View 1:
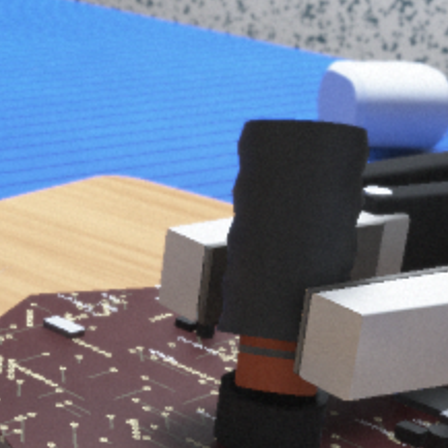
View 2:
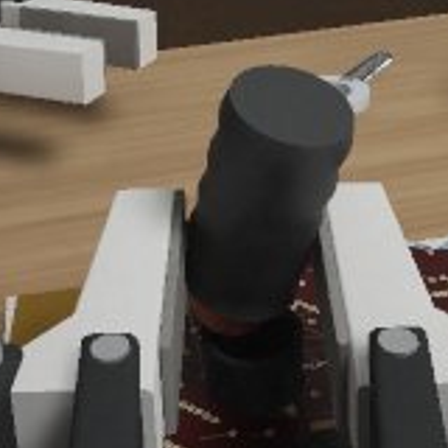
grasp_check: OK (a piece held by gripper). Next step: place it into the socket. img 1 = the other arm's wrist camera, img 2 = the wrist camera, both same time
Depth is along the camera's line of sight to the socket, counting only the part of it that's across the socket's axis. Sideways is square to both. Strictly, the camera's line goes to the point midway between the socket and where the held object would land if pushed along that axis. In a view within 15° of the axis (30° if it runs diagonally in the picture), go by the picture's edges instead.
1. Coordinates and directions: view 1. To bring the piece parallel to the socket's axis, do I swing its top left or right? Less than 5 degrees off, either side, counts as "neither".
neither
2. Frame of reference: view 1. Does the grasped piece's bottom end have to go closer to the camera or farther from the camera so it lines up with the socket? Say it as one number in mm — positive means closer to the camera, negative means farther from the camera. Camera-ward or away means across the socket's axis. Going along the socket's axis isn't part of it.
-5
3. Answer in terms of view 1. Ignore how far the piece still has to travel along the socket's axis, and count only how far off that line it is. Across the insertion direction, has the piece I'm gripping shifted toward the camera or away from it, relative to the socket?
It has shifted toward the camera.
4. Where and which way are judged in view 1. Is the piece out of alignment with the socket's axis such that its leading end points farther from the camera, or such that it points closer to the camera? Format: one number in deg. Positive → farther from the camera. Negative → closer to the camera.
-19
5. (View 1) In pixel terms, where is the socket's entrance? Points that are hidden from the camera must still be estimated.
(273, 388)
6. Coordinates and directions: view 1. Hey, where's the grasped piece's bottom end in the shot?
(274, 389)
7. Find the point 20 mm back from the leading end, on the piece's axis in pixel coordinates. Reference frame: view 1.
(289, 264)
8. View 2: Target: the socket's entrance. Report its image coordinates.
(252, 330)
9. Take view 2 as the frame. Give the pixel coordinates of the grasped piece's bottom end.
(227, 305)
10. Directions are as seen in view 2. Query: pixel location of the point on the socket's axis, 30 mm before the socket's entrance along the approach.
(246, 161)
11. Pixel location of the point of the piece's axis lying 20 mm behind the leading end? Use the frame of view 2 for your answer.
(255, 217)
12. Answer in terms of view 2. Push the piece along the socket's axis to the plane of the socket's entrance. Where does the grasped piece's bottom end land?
(227, 316)
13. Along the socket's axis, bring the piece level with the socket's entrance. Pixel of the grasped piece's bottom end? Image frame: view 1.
(272, 401)
